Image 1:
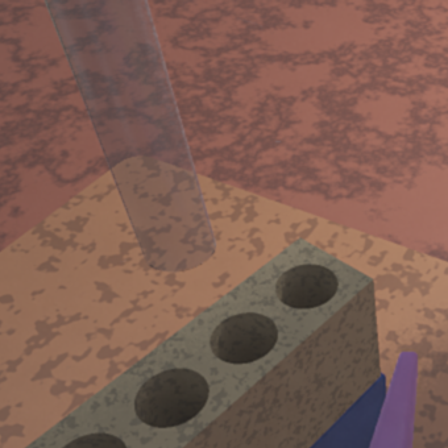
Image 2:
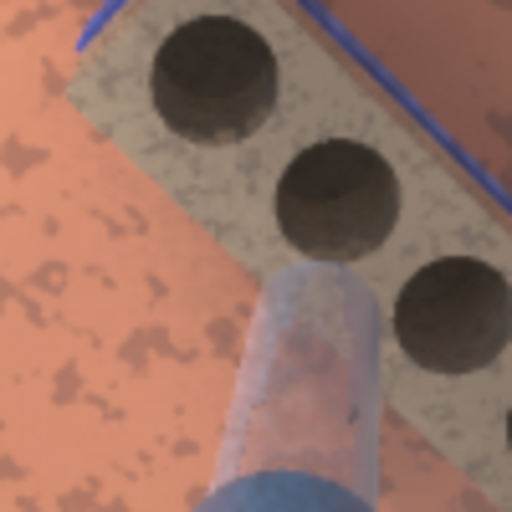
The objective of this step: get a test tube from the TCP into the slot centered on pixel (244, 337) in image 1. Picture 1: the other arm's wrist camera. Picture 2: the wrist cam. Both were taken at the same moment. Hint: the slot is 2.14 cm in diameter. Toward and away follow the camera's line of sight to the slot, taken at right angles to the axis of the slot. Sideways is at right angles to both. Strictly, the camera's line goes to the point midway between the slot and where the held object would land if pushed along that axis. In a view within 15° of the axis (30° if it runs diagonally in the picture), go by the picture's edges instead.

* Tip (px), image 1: (181, 252)
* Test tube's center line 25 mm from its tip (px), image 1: (155, 174)
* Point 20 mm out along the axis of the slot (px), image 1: (230, 294)
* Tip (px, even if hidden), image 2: (317, 320)
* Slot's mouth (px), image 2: (337, 202)
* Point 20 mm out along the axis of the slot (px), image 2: (346, 229)
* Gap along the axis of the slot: 33.3 mm
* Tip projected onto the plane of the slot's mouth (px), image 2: (306, 266)
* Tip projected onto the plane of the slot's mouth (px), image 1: (210, 328)
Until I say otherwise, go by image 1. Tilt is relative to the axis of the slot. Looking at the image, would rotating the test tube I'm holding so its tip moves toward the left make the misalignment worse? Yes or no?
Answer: Yes
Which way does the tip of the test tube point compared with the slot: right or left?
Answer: Left
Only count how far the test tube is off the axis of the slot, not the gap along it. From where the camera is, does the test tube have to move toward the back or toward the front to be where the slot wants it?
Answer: front
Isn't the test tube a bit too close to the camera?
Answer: No
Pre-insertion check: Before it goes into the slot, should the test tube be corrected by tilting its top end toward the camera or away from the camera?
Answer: Its top end should be tilted 5° toward the camera.
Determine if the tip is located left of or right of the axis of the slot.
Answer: Left
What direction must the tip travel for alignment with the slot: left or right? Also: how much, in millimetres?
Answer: Right, 8.9 mm
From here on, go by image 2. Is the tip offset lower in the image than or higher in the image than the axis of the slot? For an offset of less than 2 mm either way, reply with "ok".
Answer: Lower
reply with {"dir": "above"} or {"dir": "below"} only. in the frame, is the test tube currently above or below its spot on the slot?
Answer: {"dir": "below"}
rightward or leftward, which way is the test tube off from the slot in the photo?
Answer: leftward
